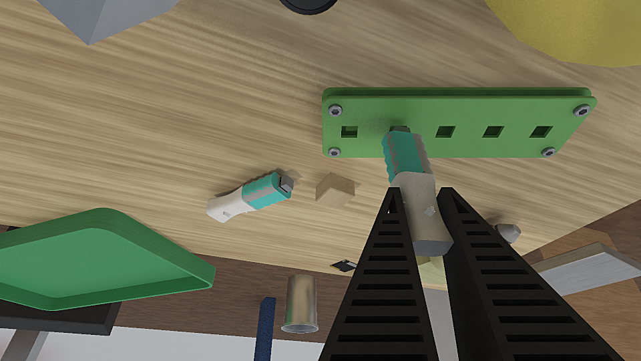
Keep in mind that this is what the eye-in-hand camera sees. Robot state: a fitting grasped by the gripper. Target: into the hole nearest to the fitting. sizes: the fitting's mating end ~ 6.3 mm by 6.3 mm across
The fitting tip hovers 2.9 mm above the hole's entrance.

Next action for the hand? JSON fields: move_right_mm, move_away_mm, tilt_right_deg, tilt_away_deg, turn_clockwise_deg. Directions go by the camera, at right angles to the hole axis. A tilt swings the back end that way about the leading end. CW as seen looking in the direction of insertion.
{"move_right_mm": -0.9, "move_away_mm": 3.0, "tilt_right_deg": -3, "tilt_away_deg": -1, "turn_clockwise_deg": -13}
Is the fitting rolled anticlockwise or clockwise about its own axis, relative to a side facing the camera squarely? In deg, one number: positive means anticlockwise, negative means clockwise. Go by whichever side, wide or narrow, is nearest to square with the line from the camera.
-33
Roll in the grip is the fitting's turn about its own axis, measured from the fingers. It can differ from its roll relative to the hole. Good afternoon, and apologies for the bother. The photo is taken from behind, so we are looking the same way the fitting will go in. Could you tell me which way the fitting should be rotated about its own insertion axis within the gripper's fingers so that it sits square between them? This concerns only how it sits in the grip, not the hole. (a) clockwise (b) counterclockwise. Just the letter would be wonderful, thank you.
b
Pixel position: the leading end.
[399, 131]
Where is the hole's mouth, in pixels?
[397, 132]
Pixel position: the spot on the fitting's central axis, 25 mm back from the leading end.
[411, 178]
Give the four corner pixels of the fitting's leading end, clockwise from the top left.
[395, 125], [409, 127], [403, 137], [389, 135]
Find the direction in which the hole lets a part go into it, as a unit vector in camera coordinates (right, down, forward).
[0.00, -0.80, 0.60]
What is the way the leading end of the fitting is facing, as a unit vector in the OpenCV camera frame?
[-0.05, -0.80, 0.60]
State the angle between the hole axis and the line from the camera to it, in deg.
46 degrees
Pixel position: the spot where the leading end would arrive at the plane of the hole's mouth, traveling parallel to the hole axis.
[398, 126]
